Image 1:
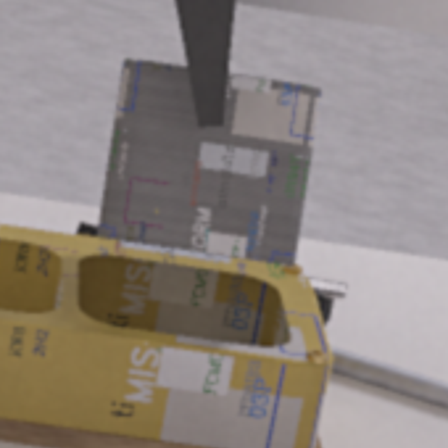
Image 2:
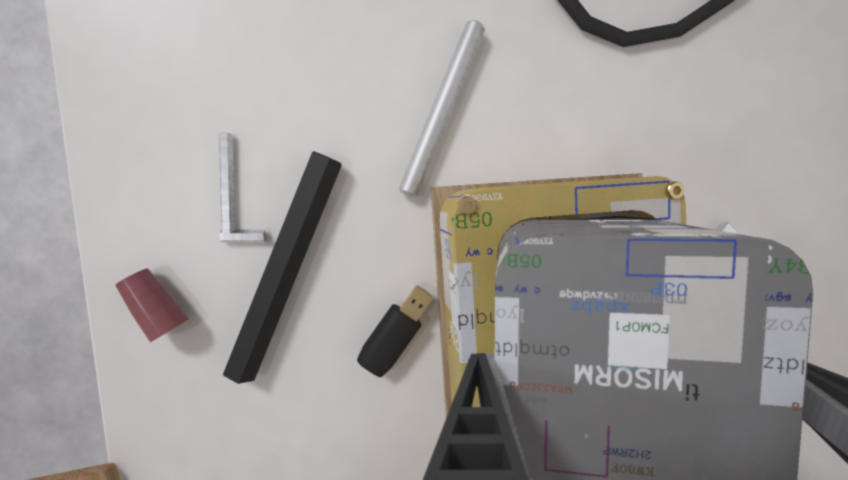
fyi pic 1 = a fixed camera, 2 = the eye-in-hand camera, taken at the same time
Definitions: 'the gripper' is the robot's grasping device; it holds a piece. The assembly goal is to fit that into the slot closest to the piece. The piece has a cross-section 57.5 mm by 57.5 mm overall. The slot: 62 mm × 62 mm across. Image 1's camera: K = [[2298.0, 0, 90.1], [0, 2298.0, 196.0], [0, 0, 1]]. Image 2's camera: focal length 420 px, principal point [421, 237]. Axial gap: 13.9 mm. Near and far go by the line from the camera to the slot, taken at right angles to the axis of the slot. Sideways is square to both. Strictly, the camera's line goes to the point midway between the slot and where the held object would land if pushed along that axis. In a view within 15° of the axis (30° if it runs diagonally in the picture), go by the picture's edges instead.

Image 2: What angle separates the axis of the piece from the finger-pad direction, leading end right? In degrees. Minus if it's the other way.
+11

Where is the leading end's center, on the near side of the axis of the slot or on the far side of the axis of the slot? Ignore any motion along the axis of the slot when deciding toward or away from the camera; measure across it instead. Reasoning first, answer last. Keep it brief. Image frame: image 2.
Image 2: leading end at [589, 309], slot at [585, 301]
Image 1: leading end at [193, 249], slot at [182, 299]
Let g be the gap along the axis, d the offset away from image 2's camera, and s the offset downward in image 2
s ≈ 1.9 mm
In image 2 it looks 2.3 mm out along the axis: 0.5 g + 0.87 d - 0.01 s = 2.3
In image 1 it looks 15.0 mm out along the axis: 0.94 g - 0.3 d + 0.14 s = 15.0
Solving: g = 14.0 mm, d = -5.4 mm
So: Near side

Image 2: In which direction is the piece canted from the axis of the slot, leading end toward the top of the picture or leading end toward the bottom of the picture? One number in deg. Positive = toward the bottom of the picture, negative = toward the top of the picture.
-8

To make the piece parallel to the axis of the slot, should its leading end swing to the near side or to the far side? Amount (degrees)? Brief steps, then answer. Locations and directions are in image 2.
Leading end at [589, 309]
50 mm back along its center line: [638, 376]
If it were straight, that would be at [712, 373]
The difference has a component of 55.8 px to the near side
At about 4.47 px/mm, that's 55.8 / 4.47 = 12.5 mm
Its tail end leans asin(12.5 / 50) = 14° that way, so its leading end points to the far side
So: 14° to the near side

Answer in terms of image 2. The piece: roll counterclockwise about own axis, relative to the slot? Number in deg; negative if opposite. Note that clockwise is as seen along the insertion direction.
-3
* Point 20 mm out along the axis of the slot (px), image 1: [193, 235]
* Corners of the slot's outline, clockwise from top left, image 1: [77, 249], [276, 278], [295, 352], [78, 321]
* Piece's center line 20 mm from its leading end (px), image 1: [203, 181]
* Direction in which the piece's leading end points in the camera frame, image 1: [-0.15, 0.99, 0.01]
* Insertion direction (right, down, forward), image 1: [-0.16, 0.94, 0.30]
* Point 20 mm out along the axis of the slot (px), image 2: [616, 316]
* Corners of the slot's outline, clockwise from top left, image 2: [495, 220], [666, 207], [668, 376], [504, 395]
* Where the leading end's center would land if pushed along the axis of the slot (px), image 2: [570, 299]
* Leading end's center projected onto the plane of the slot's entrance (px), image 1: [185, 293]
